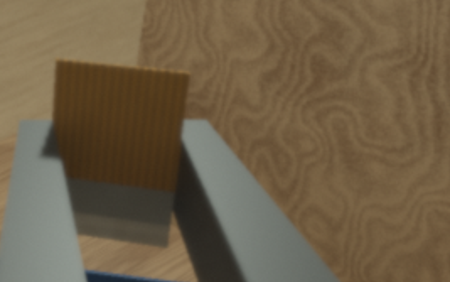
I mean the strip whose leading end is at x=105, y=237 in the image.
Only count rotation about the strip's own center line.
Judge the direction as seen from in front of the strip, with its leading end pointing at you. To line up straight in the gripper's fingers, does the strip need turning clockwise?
Yes

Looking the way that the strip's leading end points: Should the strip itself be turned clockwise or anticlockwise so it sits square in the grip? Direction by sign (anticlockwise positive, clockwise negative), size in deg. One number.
16

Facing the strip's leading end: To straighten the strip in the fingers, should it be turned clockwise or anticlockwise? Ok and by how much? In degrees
Clockwise, 16°

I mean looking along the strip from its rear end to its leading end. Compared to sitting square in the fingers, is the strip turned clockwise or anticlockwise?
Clockwise
